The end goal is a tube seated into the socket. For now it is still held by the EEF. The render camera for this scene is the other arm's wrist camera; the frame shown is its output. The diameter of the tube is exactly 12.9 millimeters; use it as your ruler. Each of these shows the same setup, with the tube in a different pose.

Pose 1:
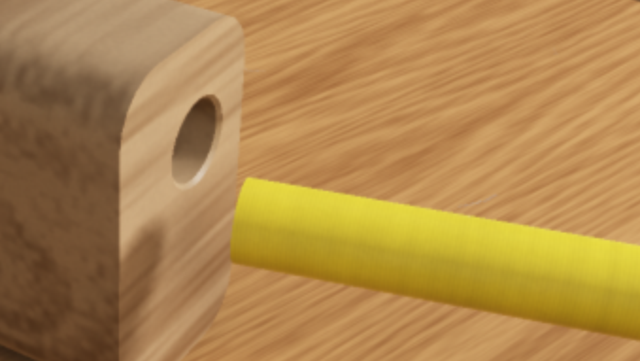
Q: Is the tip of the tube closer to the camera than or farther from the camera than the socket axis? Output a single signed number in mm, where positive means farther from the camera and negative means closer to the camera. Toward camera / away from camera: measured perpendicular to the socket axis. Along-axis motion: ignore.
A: -3.2

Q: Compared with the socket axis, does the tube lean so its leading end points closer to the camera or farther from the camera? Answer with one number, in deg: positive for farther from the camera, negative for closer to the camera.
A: -12

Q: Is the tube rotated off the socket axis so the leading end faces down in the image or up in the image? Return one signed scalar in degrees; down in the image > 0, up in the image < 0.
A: +9
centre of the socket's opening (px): (197, 142)
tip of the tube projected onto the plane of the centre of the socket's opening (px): (169, 194)

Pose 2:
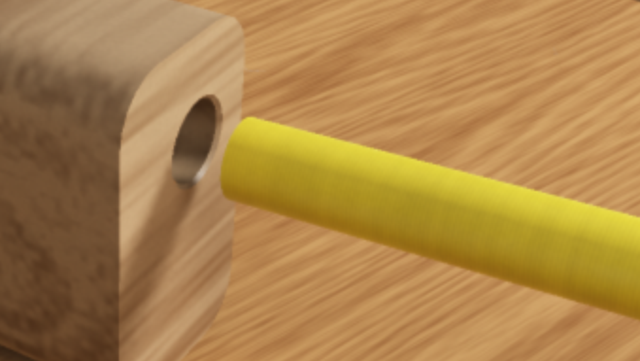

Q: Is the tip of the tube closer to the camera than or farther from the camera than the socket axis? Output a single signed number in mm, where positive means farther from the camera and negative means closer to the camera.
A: +0.2

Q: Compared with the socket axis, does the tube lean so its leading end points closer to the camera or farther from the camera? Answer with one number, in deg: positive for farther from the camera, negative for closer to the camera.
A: +1

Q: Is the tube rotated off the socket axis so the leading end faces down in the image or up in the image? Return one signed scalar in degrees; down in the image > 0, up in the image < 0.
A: +3
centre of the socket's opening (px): (197, 142)
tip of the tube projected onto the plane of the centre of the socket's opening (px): (197, 144)

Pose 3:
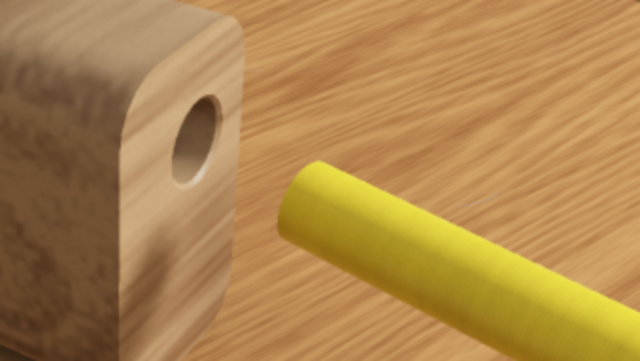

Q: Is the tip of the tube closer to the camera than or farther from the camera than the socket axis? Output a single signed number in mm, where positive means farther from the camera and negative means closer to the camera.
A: +3.3

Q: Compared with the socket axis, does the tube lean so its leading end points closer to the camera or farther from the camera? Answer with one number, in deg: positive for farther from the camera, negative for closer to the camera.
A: +7

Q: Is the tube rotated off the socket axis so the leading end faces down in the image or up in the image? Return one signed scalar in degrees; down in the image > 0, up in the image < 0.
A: -7
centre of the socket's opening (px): (197, 142)
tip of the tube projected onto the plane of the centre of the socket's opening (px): (199, 165)
